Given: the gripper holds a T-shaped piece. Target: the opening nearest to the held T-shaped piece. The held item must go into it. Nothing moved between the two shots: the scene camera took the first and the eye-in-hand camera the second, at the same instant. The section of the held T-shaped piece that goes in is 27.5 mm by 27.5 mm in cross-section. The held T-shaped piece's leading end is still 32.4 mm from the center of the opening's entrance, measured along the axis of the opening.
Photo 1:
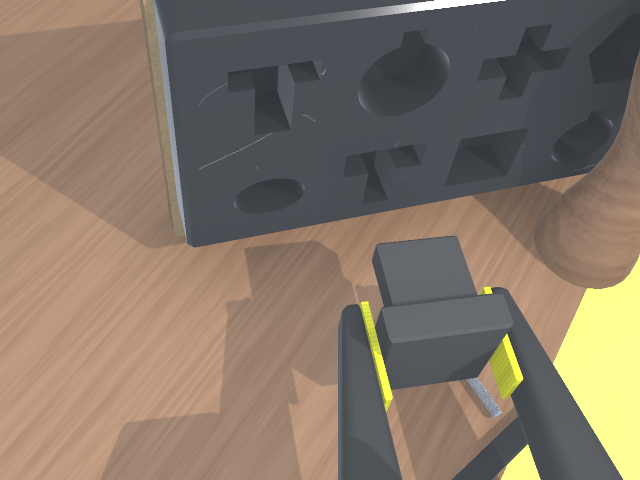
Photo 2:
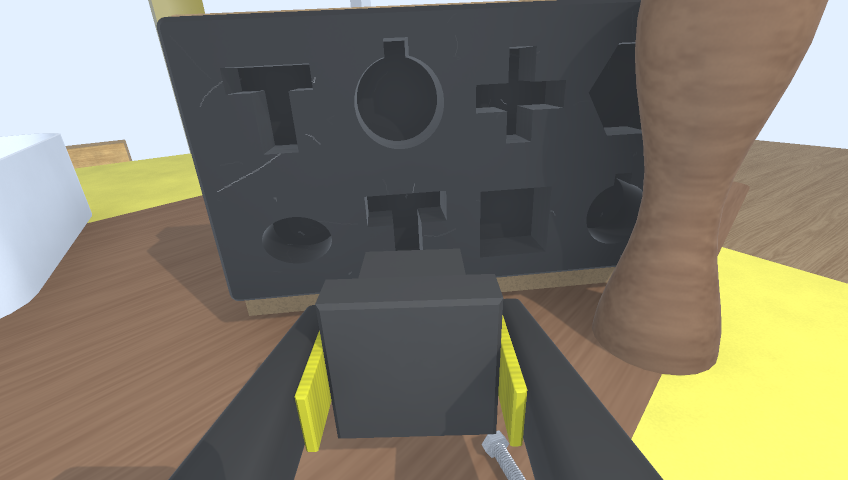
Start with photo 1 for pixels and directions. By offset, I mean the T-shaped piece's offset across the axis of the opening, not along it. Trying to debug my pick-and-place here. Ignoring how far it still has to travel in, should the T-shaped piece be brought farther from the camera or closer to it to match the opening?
Closer
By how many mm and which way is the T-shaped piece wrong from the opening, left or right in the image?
2.8 mm left
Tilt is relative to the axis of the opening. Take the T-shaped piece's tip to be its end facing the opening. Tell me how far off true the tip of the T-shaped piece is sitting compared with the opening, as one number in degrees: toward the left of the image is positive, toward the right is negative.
-5°
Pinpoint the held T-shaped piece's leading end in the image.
(407, 260)
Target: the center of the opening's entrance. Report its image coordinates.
(381, 176)
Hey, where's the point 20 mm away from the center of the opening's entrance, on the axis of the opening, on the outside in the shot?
(400, 220)
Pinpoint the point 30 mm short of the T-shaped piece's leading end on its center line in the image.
(431, 338)
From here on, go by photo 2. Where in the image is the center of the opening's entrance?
(408, 231)
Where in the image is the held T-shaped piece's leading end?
(414, 288)
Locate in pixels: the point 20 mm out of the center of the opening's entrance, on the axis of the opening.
(412, 254)
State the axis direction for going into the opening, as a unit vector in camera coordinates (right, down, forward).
[-0.10, -0.39, 0.92]
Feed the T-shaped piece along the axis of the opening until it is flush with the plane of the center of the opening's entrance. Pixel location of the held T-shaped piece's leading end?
(407, 246)
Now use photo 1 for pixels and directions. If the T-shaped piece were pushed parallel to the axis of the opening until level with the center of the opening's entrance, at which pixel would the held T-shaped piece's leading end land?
(377, 187)
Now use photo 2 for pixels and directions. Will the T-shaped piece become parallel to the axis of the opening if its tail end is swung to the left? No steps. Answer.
no
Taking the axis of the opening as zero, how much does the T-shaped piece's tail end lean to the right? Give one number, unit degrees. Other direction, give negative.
-6
